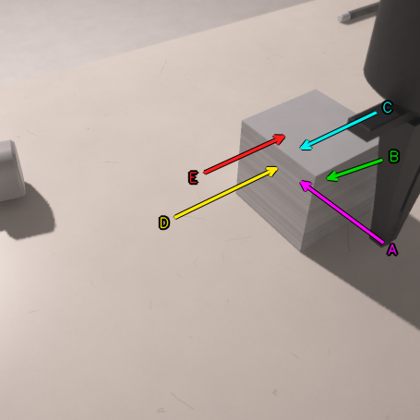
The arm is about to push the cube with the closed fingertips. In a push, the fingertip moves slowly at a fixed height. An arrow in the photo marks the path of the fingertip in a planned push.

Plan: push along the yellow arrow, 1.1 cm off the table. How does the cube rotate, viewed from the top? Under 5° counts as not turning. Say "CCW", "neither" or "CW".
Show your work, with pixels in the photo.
The push goes from (175, 217) to (275, 168).
In the photo, it goes mostly right.
The center of mass is at (308, 167). Projected to the push's height, it's at (303, 189).
The push's line passes above the center of mass.
Pushing right, above the center of mass, turns it clockwise.
Answer: CW
